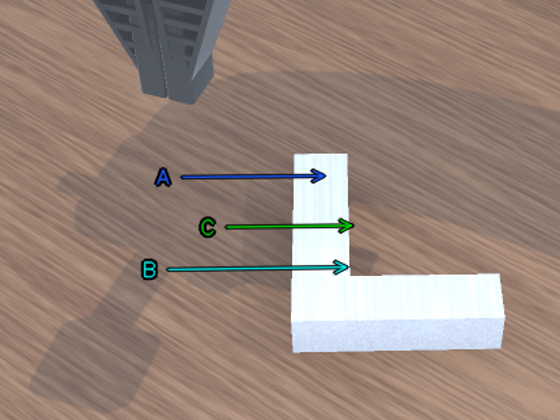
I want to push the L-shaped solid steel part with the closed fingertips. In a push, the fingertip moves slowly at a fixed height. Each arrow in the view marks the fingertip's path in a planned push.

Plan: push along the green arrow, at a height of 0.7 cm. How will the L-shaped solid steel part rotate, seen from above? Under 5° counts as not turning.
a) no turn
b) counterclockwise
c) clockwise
c

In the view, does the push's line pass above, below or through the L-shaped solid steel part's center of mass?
Above it

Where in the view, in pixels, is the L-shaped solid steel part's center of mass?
(360, 272)

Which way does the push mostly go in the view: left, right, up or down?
right

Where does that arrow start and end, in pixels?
From (226, 227) to (351, 225)
